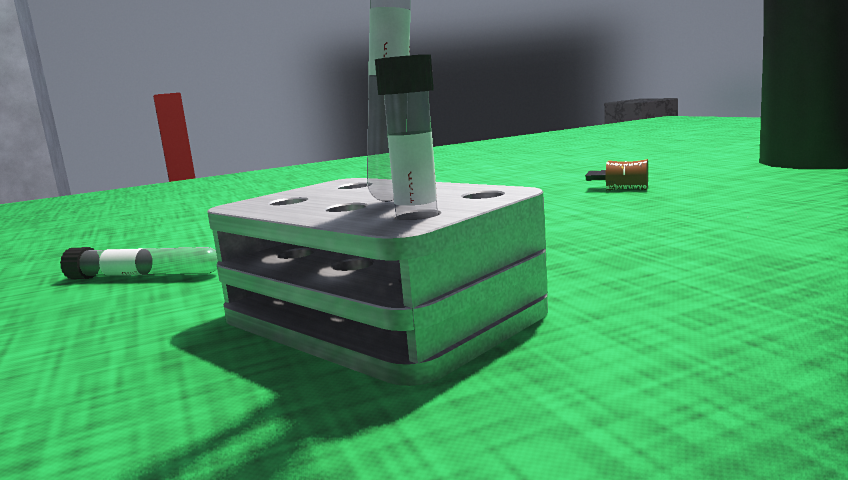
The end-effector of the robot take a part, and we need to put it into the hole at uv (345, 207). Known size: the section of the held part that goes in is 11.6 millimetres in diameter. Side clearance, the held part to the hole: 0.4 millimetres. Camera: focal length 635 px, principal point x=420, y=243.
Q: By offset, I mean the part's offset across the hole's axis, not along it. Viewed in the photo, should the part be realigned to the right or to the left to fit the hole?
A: Left
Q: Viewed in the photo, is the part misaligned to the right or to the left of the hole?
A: Right
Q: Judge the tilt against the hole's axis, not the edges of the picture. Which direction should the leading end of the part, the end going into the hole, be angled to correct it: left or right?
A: right
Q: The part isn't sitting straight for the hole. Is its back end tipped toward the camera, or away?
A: Away
